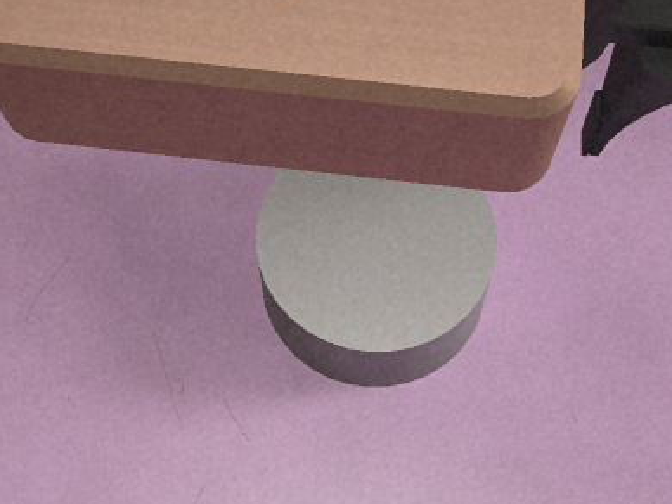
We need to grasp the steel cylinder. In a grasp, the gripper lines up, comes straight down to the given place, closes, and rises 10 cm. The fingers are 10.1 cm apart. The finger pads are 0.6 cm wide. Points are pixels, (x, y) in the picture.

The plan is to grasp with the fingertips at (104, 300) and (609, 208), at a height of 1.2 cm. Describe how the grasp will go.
It's held firmly, and lifts cleanly.
